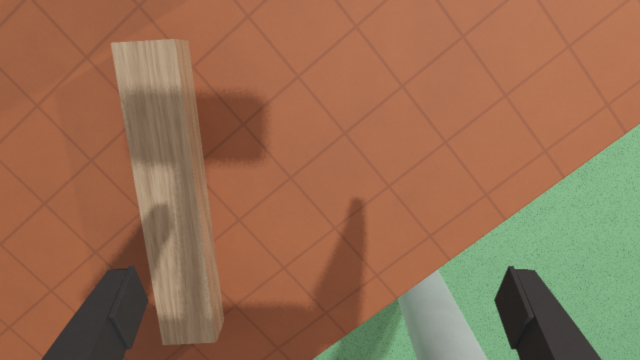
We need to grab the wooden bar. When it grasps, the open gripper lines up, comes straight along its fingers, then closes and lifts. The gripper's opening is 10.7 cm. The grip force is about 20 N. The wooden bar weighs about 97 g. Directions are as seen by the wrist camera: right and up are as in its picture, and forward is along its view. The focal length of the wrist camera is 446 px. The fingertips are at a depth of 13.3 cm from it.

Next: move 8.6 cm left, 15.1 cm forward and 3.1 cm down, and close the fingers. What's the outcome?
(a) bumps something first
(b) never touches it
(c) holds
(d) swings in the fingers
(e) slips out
c
